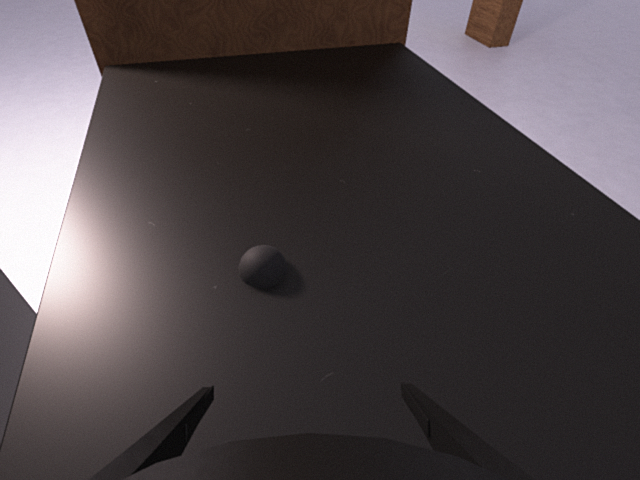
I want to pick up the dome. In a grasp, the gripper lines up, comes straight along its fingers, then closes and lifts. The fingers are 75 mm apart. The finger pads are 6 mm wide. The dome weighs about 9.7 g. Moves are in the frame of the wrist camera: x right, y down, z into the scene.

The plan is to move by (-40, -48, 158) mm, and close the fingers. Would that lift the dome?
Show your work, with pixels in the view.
Open fingertips: (216, 255) and (310, 255)
Their height above the table: 13 mm
Way in: clear.
The fingers overlap it by 11 mm from their tips.
They meet a corner or a slope.
That's too steep for friction to hold.
Answer: No.
